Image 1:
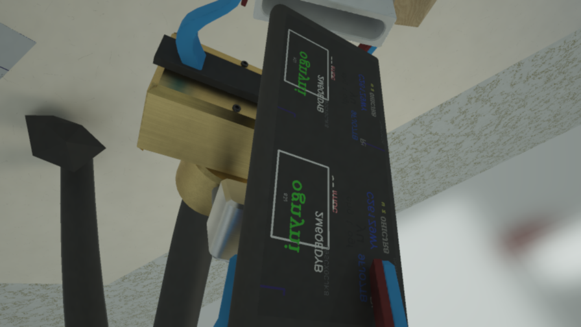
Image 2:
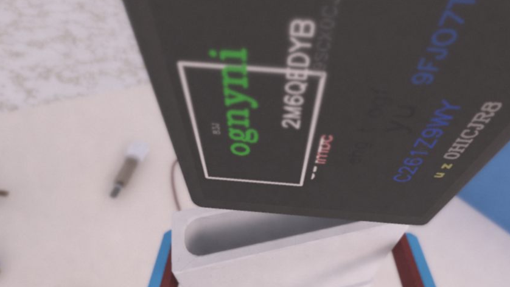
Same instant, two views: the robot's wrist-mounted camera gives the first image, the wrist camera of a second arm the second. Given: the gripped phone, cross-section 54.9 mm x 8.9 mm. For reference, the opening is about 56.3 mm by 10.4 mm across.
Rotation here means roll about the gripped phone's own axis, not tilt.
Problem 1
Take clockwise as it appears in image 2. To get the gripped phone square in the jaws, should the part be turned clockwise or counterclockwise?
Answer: Counterclockwise
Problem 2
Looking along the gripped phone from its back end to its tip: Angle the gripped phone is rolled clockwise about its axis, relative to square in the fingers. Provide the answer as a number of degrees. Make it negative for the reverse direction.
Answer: 30
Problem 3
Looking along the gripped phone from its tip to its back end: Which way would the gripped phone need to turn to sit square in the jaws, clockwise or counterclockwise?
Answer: Clockwise
